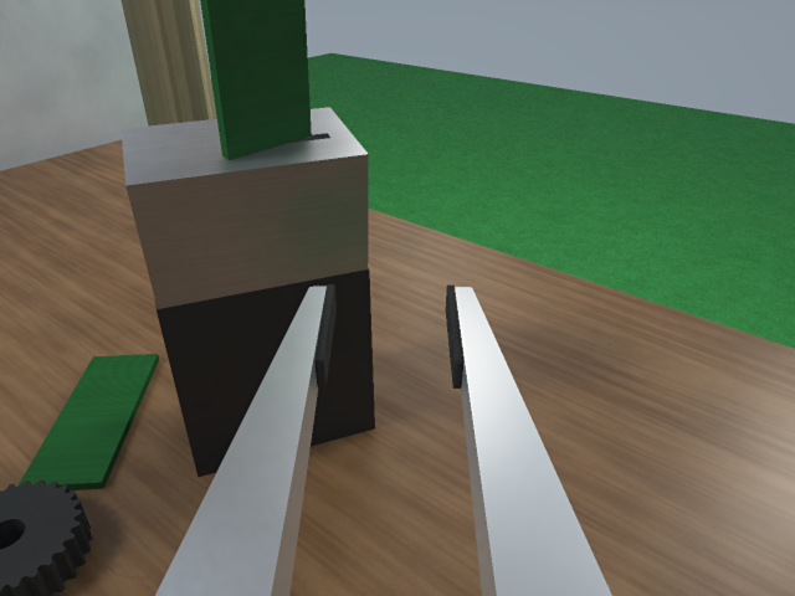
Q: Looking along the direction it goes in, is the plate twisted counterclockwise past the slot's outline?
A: Yes.
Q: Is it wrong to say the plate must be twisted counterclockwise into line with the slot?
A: Yes
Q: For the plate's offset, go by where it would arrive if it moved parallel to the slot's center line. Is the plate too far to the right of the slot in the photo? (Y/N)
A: N
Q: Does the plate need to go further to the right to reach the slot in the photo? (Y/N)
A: Y
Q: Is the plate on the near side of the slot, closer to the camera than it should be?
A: Yes
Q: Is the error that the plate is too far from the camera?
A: No
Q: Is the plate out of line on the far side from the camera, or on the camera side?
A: On the camera side, 4.9 mm.
